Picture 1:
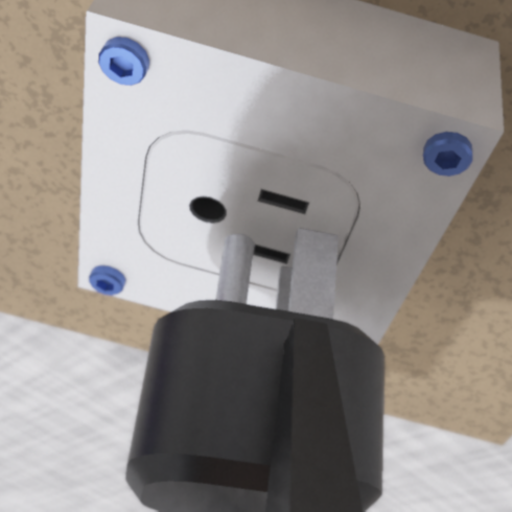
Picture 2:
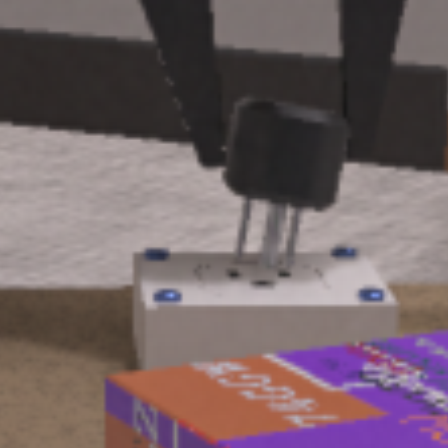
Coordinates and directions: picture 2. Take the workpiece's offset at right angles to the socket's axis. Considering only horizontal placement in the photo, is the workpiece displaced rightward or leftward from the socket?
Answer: It's displaced rightward.

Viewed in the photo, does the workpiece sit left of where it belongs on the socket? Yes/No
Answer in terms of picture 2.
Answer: No

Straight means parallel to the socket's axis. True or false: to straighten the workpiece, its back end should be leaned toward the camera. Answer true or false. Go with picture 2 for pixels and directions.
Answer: true

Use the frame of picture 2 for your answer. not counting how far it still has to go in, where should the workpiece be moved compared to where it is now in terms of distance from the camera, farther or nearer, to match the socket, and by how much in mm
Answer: nearer, 6.2 mm

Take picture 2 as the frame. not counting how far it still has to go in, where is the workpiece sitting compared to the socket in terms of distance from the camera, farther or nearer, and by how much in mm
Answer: farther, 6.2 mm

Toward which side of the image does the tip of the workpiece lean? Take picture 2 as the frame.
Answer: Left
